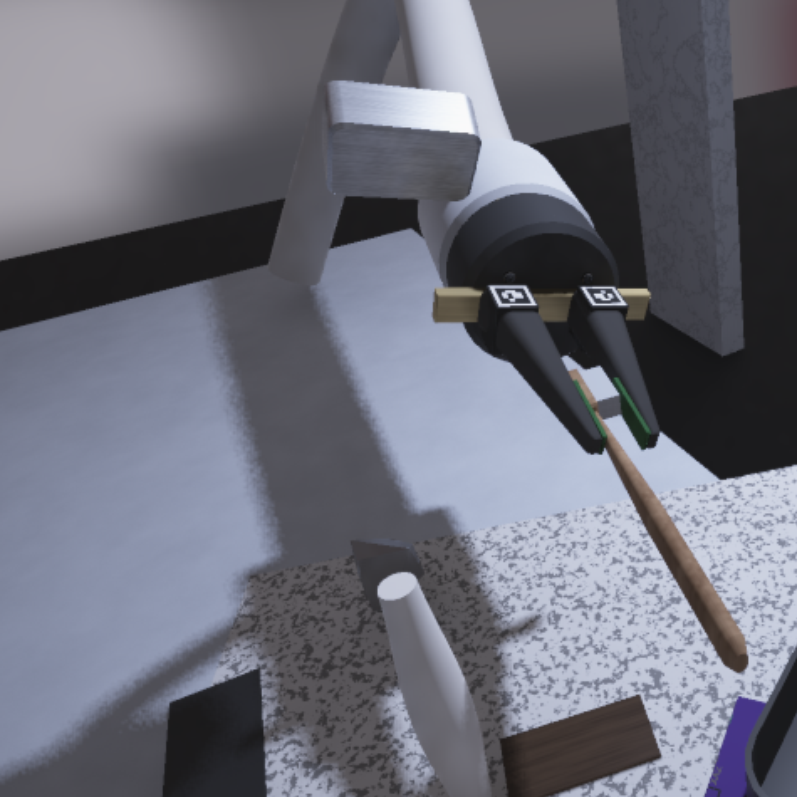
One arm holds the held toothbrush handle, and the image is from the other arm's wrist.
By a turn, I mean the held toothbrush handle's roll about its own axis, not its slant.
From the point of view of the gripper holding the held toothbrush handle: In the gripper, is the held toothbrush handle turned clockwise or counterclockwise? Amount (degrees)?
clockwise, 16°

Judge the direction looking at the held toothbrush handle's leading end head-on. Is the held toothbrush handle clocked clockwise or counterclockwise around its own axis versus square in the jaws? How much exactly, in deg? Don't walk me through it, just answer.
counterclockwise, 16°

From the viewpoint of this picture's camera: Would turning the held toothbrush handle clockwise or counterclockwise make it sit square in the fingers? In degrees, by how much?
clockwise, 16°
